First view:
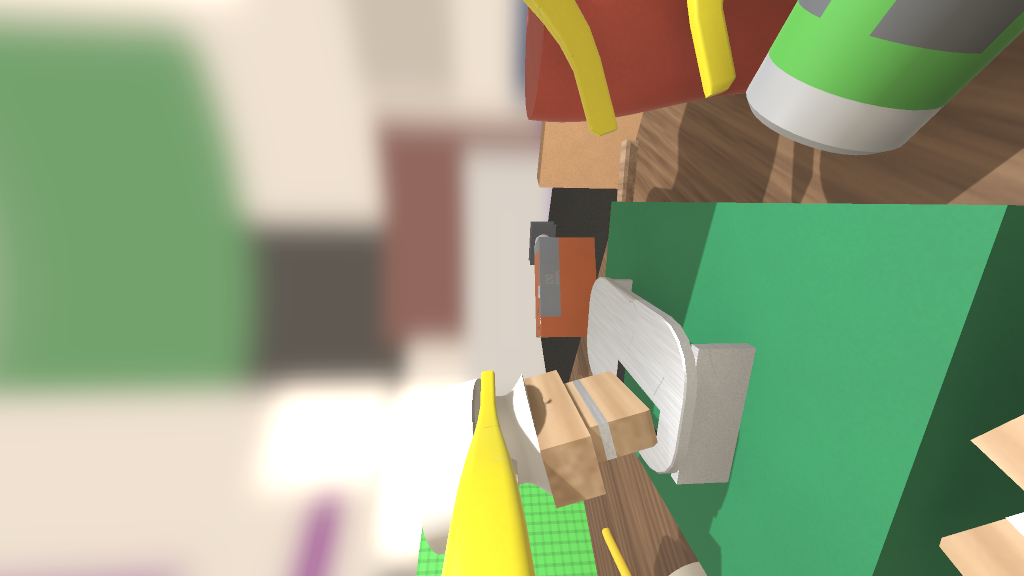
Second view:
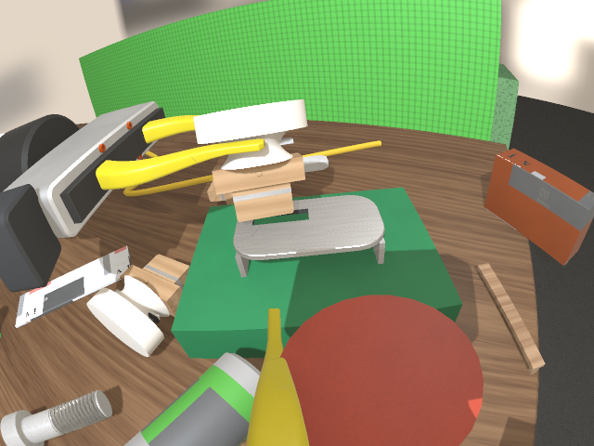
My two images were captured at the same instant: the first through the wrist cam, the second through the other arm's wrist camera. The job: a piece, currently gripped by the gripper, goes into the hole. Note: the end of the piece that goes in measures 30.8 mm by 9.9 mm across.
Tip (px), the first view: (631,402)
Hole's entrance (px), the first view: (634,396)
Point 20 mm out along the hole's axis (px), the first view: (574,397)
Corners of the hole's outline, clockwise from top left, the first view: (618,359), (660,410), (655,443), (615,385)
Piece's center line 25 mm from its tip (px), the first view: (552,425)
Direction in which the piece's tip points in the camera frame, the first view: [0.96, -0.27, 0.02]
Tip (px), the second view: (265,214)
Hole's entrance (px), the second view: (280,216)
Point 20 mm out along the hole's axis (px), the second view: (275,186)
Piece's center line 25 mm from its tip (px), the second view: (258,170)
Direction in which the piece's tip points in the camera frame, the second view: [0.13, 0.93, 0.34]
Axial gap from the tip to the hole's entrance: 4 mm
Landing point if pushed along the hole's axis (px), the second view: (266,221)
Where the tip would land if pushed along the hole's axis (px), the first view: (646,401)
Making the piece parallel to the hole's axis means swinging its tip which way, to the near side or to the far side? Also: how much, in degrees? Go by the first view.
8 degrees to the far side
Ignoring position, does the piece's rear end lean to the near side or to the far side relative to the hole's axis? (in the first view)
Far side
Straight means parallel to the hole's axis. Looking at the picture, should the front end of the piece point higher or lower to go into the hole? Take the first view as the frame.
lower
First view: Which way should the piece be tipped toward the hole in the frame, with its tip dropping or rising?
dropping
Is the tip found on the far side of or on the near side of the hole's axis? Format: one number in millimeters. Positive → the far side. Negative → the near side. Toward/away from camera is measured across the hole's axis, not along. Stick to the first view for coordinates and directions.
-8
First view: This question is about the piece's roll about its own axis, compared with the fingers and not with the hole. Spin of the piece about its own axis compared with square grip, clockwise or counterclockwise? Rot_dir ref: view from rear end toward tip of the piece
Counterclockwise
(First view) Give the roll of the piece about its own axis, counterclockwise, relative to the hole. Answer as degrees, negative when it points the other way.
9
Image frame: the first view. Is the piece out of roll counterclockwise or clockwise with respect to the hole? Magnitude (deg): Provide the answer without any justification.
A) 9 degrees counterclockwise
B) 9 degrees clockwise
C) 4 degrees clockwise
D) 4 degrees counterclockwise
A
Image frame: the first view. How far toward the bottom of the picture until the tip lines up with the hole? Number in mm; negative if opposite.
-2
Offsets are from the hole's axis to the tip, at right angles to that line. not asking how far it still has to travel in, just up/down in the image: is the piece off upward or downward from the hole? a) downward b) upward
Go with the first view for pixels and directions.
a
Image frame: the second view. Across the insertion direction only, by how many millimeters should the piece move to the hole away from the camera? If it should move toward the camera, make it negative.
+2 mm
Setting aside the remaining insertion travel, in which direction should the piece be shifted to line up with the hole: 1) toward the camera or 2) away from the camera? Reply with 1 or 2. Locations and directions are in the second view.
2
